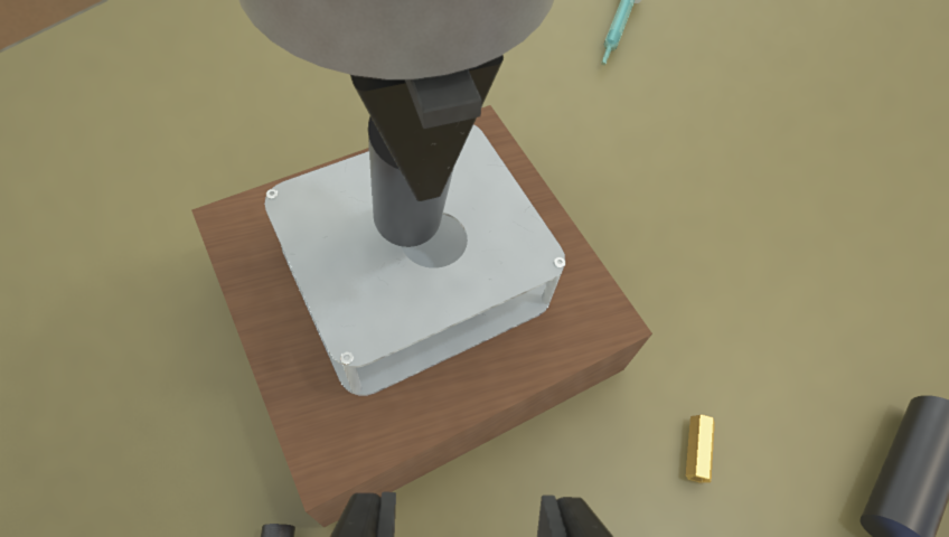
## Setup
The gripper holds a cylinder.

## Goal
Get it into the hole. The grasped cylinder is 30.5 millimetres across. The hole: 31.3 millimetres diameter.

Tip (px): (407, 214)
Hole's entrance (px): (433, 238)
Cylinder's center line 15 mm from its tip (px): (408, 202)
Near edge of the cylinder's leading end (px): (407, 247)
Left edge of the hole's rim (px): (400, 239)
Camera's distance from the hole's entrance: 28.7 cm
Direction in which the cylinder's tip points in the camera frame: [-0.14, 0.27, 0.95]
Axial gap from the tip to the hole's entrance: 13.1 mm
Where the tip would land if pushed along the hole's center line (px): (408, 230)
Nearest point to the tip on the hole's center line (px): (434, 223)
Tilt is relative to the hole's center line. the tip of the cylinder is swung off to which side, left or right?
left
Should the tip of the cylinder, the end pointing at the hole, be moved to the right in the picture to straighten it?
Yes
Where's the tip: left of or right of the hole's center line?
Left
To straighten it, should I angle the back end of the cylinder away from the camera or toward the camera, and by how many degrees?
Away from the camera, 14 degrees
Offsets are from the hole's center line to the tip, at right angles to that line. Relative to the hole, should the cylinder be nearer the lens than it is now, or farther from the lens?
Nearer
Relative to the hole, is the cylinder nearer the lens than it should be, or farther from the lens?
Farther
